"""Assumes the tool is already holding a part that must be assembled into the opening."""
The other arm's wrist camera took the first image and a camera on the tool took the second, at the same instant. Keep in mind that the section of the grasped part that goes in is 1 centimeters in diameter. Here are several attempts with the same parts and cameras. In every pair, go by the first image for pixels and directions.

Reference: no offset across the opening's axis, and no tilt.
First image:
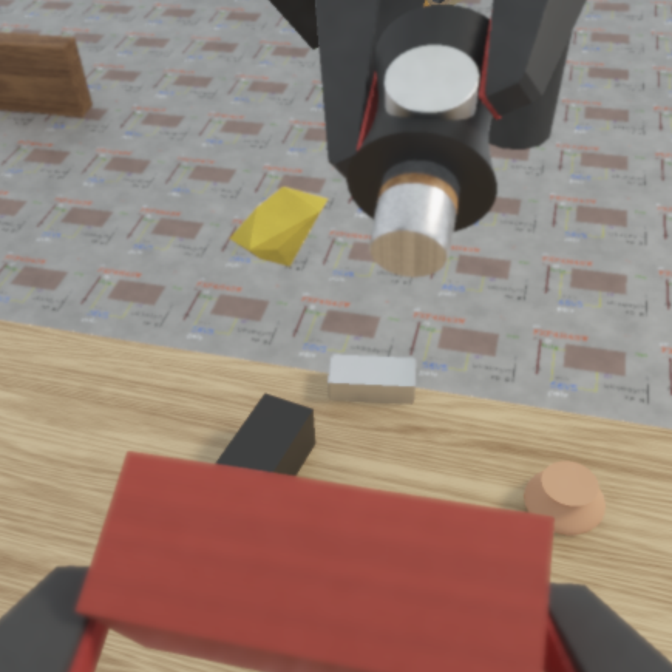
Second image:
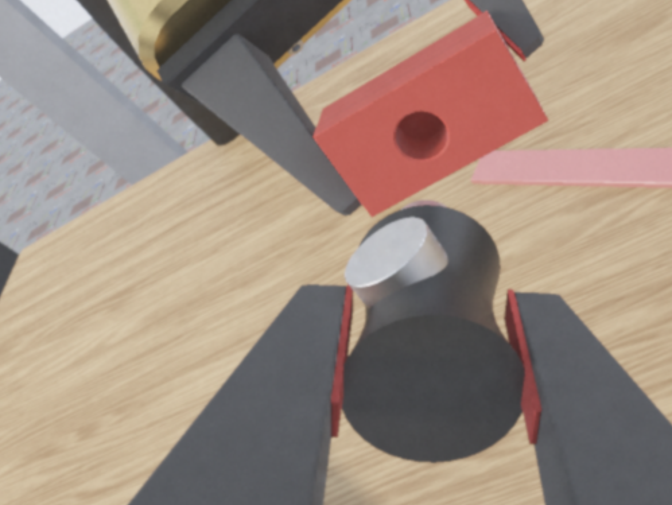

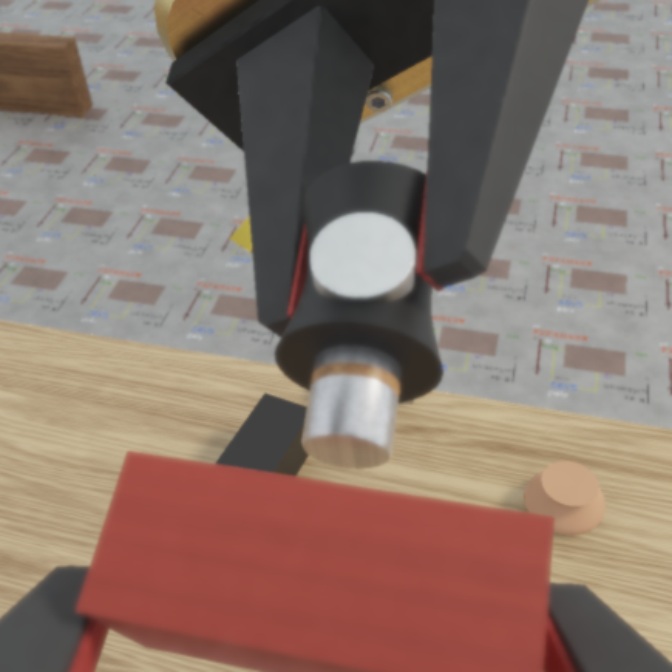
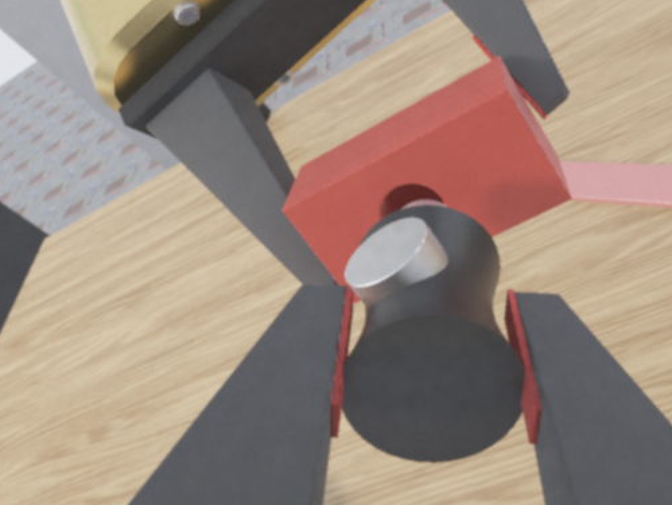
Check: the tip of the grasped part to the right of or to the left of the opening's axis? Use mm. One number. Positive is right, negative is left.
-2.8
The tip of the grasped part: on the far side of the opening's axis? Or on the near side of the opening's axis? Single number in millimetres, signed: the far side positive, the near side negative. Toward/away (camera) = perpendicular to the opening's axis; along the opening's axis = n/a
-0.2
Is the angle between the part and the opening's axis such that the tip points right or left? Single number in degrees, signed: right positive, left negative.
3

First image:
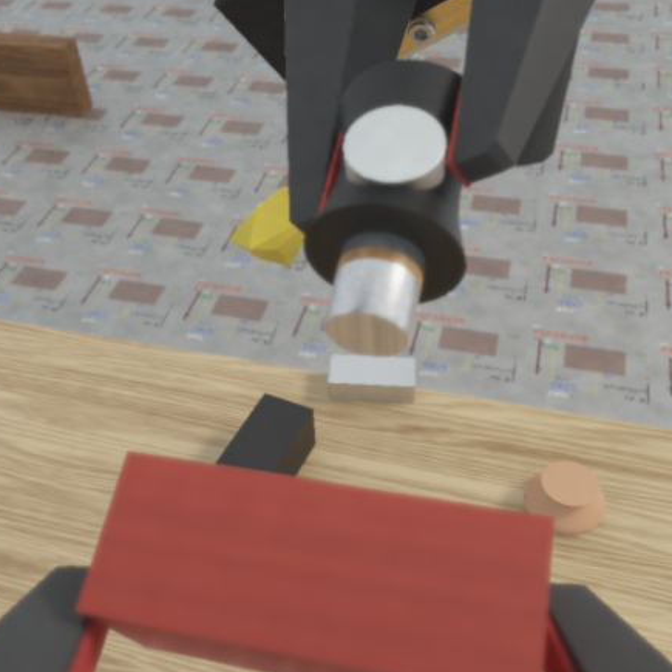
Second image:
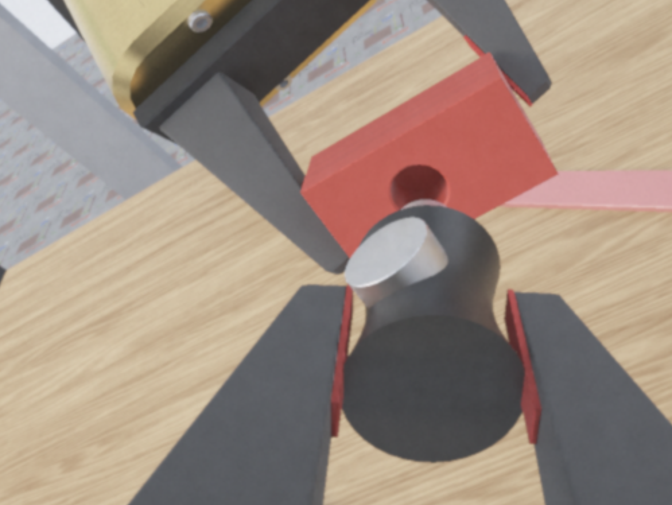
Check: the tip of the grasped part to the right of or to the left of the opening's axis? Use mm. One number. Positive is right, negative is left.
-3.1
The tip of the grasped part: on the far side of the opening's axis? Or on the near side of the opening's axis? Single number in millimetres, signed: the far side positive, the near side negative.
-3.2
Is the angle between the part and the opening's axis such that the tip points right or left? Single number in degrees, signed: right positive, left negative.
-1
